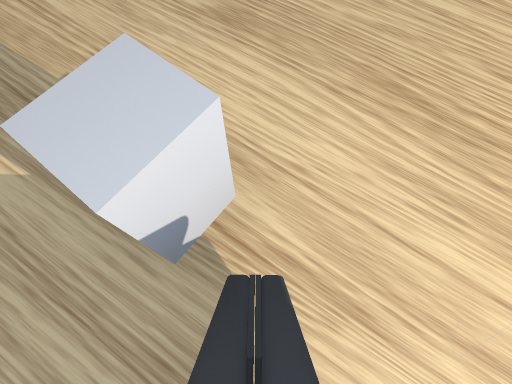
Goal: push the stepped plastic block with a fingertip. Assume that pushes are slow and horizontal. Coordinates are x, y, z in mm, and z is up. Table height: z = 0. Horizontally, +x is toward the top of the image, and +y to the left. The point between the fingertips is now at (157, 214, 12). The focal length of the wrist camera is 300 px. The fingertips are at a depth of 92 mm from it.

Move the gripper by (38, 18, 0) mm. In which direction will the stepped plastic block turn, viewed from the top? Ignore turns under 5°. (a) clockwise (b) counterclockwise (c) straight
b

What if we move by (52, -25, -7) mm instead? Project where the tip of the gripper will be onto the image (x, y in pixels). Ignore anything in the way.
(319, 156)
